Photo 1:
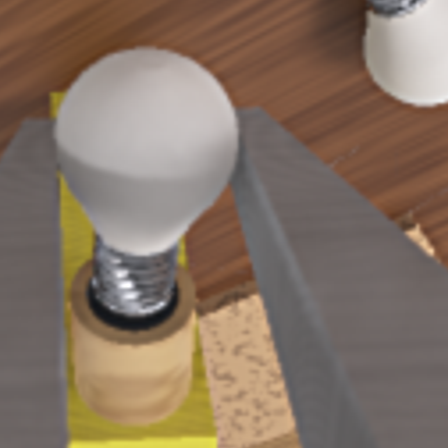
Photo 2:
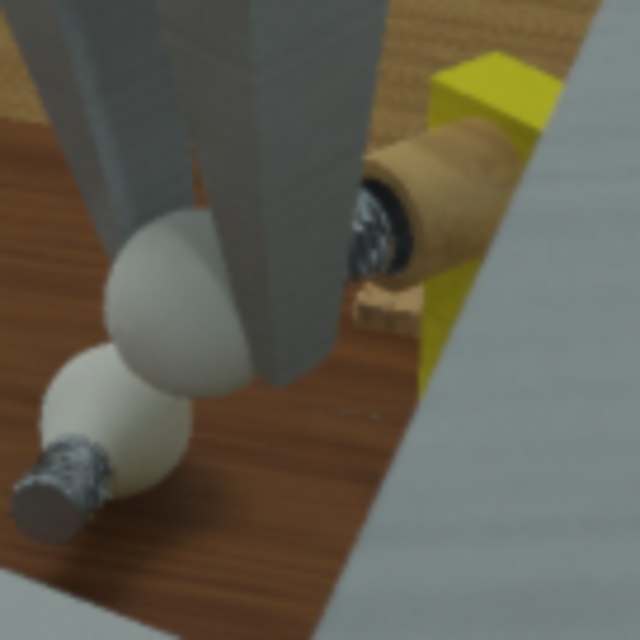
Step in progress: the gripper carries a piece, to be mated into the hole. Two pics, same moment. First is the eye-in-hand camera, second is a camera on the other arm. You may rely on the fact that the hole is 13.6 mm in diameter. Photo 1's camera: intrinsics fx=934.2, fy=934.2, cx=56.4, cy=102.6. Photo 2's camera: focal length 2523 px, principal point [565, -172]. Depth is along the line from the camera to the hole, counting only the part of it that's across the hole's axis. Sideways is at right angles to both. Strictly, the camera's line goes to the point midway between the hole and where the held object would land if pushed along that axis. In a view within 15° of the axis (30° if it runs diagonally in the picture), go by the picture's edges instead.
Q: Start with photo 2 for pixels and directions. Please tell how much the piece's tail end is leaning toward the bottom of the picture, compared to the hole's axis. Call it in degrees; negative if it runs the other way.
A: 1
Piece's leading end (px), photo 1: [132, 286]
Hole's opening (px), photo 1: [132, 293]
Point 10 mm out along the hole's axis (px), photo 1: [132, 246]
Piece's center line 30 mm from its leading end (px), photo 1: [147, 114]
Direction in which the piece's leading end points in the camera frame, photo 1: [-0.02, 0.83, 0.56]
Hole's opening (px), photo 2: [378, 226]
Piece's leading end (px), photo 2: [367, 229]
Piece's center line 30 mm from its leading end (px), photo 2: [173, 314]
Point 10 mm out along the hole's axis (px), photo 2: [320, 250]
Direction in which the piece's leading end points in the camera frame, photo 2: [0.75, -0.25, 0.61]
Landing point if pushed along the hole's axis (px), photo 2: [378, 224]
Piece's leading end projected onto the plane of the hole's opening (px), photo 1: [132, 295]
